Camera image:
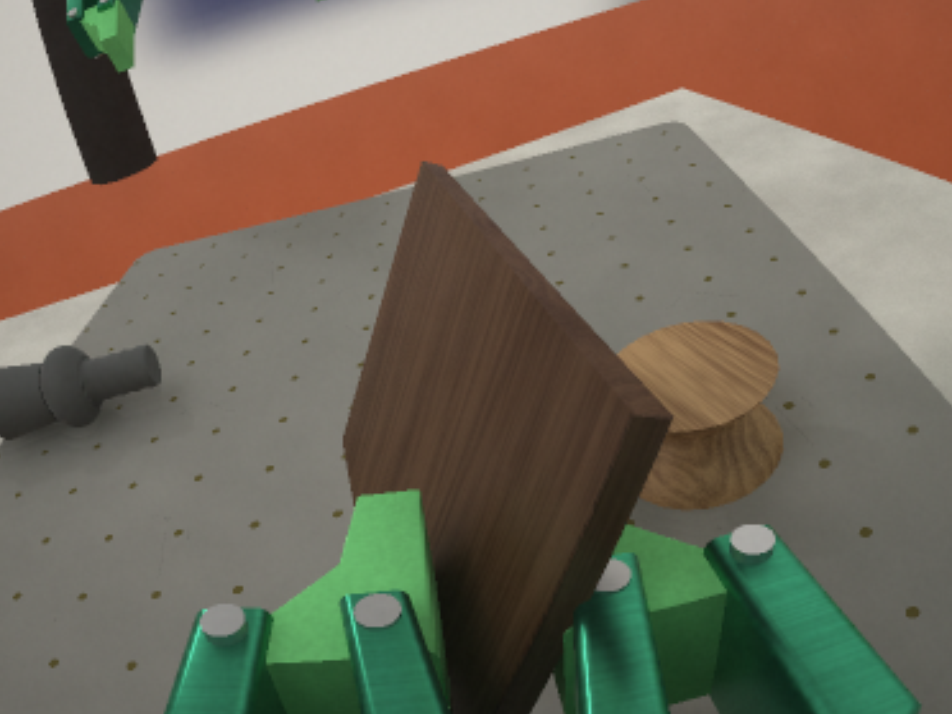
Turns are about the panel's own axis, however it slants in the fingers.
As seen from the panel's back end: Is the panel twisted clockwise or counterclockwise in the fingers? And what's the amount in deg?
Clockwise, 23°
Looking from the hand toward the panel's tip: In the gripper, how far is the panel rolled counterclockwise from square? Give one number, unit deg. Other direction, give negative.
-23
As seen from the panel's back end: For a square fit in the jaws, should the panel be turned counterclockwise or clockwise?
Counterclockwise
